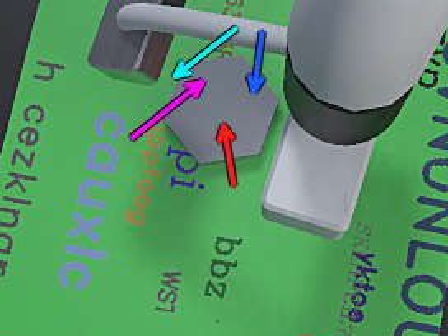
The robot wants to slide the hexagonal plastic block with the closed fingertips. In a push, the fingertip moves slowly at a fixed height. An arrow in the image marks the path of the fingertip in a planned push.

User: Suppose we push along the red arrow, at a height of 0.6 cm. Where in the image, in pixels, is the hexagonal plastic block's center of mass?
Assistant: (221, 110)

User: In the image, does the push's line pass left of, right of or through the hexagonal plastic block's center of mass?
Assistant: Through it

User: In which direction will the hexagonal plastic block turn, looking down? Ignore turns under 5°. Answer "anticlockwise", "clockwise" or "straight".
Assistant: straight
